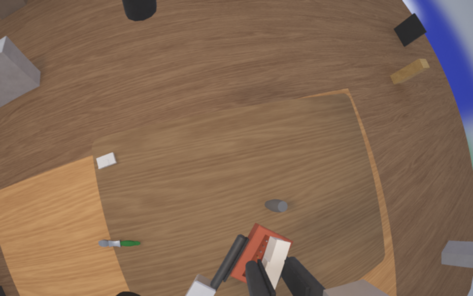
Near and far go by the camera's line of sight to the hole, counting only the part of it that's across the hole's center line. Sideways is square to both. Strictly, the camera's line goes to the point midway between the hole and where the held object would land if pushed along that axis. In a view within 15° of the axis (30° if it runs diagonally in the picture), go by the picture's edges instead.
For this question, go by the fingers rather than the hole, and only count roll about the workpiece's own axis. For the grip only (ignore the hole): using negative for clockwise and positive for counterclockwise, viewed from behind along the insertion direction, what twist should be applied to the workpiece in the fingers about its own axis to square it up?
19.0°
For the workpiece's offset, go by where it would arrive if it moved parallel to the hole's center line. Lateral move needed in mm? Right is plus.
-3 mm
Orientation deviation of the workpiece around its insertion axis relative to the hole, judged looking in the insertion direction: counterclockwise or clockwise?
counterclockwise
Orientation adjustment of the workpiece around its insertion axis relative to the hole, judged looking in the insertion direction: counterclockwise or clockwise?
clockwise
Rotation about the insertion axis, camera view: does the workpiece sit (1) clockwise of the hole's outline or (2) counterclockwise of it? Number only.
2
